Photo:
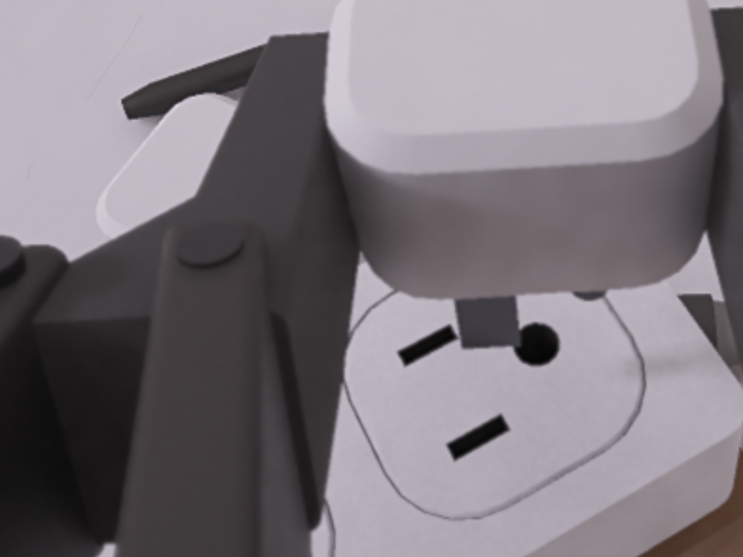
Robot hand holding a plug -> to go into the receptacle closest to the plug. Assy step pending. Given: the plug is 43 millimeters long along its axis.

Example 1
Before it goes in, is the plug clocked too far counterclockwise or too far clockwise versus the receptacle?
clockwise

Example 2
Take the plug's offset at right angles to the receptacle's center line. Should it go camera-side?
Yes.

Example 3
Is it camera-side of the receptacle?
No.

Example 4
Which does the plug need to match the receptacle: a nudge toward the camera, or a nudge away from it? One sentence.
It needs a nudge toward the camera.

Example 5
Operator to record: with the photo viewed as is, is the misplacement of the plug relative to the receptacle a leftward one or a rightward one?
Rightward

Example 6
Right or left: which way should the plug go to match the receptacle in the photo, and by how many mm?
Left, 6.2 mm

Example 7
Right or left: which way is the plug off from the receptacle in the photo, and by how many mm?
Right, 6.2 mm
